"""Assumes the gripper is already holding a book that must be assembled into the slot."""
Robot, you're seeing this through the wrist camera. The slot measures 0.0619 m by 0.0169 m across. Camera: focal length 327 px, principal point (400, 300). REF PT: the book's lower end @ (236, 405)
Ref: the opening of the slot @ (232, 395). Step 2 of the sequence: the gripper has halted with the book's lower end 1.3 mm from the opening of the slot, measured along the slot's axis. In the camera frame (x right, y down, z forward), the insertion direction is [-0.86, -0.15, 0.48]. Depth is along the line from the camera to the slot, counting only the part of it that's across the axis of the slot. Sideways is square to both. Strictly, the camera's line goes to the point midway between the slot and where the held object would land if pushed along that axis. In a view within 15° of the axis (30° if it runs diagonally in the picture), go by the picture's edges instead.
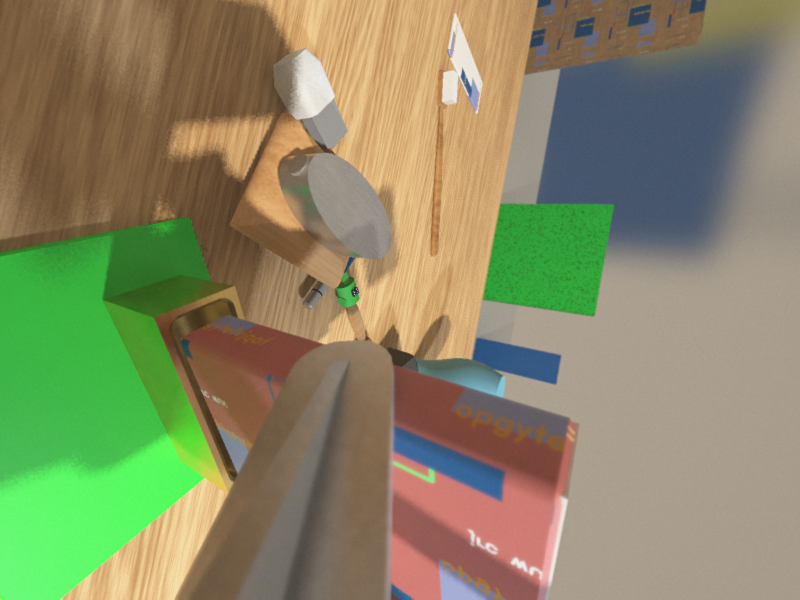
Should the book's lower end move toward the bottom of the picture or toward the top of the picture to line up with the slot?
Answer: up

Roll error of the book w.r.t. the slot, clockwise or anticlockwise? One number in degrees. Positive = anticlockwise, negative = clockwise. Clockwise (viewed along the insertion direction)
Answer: 1

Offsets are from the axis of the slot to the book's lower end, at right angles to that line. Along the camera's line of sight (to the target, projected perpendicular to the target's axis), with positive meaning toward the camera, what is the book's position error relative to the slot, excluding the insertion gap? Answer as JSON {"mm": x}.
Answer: {"mm": -2.5}

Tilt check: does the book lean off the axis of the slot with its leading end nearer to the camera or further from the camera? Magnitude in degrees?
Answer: 1° further

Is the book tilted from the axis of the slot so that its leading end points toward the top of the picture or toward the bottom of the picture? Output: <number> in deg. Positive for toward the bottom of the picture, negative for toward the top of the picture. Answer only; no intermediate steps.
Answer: -1

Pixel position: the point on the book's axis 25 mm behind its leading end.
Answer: (288, 432)

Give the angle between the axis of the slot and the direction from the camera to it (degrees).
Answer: 41

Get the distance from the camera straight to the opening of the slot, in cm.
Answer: 12.3 cm

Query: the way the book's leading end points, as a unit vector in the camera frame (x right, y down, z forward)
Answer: [-0.85, -0.15, 0.51]

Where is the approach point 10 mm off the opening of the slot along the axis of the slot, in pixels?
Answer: (251, 405)

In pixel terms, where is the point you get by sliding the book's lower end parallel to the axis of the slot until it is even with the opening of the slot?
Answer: (233, 403)
